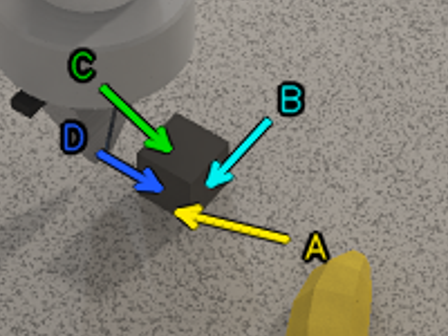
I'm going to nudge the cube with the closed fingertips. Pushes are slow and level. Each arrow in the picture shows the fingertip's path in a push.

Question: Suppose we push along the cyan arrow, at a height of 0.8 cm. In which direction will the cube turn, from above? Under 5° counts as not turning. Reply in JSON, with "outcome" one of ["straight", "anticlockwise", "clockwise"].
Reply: {"outcome": "clockwise"}
